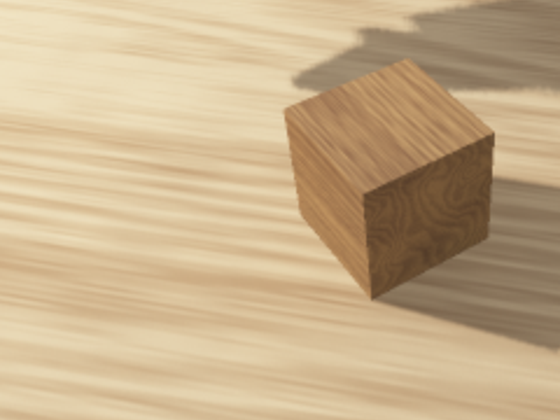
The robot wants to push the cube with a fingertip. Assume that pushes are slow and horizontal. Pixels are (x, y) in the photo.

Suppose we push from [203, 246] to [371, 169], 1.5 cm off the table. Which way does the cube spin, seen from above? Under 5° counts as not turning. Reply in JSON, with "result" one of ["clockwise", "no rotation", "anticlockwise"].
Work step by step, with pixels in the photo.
In the photo, it goes mostly right.
The center of mass is at [390, 176]. Projected to the push's height, it's at [391, 194].
The push's line passes above the center of mass.
Pushing right, above the center of mass, turns it clockwise.
Answer: {"result": "clockwise"}
